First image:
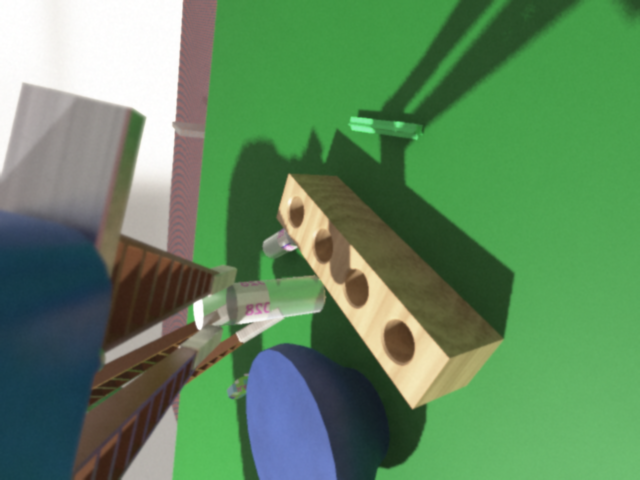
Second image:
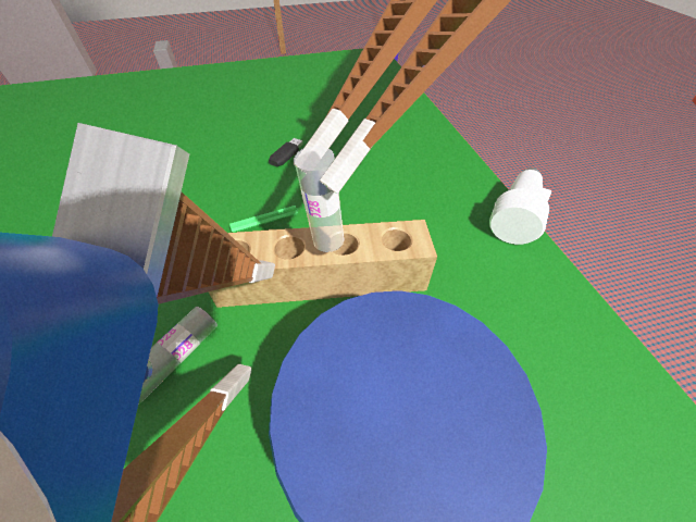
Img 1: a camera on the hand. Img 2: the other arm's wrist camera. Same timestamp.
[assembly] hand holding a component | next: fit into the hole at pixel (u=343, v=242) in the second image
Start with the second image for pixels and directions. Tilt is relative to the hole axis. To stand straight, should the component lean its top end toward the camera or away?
away
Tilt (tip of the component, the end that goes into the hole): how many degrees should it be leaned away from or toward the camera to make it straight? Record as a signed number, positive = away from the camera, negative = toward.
-2.0°
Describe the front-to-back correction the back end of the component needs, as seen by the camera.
Leaning away from the camera
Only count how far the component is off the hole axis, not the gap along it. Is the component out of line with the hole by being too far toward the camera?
Yes
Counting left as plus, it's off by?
10 mm
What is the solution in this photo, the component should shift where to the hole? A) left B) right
B
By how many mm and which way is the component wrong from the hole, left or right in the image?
10 mm left
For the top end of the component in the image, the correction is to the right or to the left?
right
